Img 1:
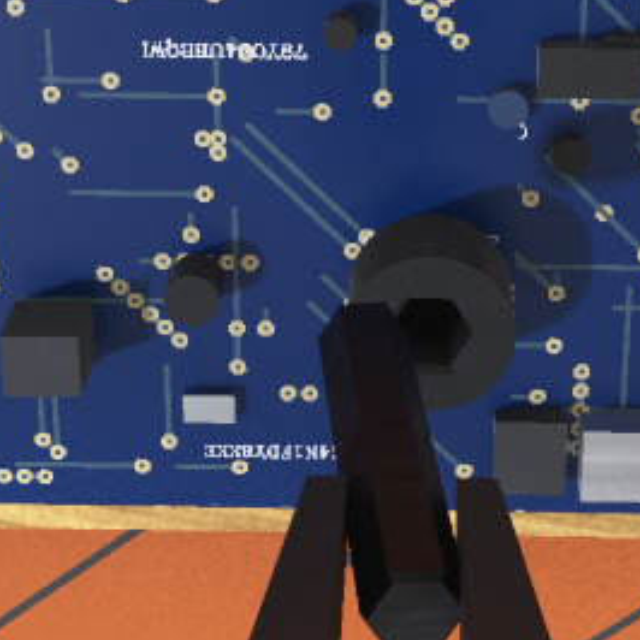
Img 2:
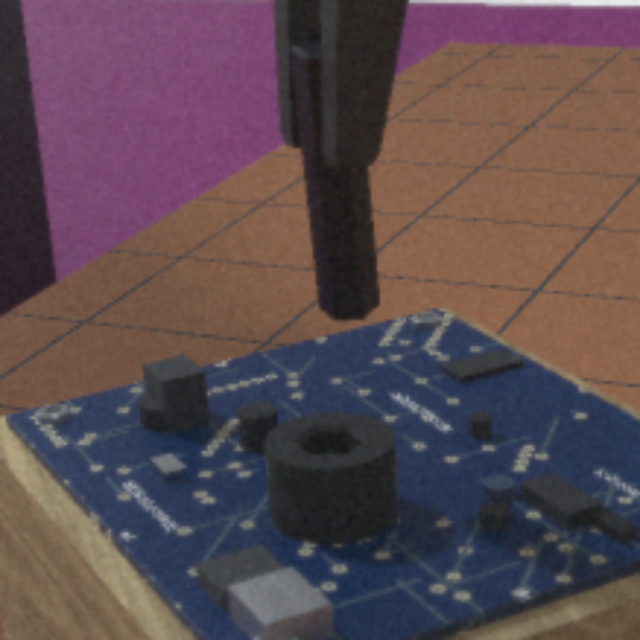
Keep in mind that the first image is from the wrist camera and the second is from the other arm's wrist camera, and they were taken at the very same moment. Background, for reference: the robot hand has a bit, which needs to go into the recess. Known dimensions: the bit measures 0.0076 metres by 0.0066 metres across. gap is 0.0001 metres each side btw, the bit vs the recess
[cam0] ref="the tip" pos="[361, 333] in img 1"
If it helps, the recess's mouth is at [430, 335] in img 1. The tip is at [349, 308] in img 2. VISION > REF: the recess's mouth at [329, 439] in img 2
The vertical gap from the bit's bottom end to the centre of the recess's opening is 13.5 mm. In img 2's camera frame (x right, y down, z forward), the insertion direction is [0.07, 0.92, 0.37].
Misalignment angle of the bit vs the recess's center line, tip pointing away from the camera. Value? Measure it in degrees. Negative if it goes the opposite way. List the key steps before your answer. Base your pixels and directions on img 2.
If it were straight, the bit would be seen about 69° from end-on
It's seen about 60° from end-on
Its back end leans 69 - 60 = 9° closer to the camera, so its tip points farther from the camera
=> 9
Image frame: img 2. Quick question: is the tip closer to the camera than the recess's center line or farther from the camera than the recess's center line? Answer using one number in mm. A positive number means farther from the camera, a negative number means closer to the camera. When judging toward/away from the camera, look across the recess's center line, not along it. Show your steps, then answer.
Img 2: tip at [349, 308], recess at [329, 439]
Img 1: tip at [361, 333], recess at [430, 335]
Let g be the gap along the axis, d the offset away from img 2's camera, and s the offset to the right in img 2
s ≈ 3.4 mm
In img 2 it looks 15.8 mm out along the axis: 0.9 g + 0.43 d = 15.8
In img 1 it looks -5.8 mm across the axis (right is positive): -0.88 d + 0.48 s = -5.8
Solving: g = 13.5 mm, d = 8.4 mm
=> 8.4
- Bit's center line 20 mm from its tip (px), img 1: [390, 479]
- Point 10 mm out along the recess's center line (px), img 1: [431, 386]
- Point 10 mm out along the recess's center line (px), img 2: [325, 363]
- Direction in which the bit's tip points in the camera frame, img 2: [0.11, 0.85, 0.52]
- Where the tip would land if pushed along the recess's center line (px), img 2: [355, 409]
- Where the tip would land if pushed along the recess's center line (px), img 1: [366, 266]
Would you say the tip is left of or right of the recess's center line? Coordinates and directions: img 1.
Left
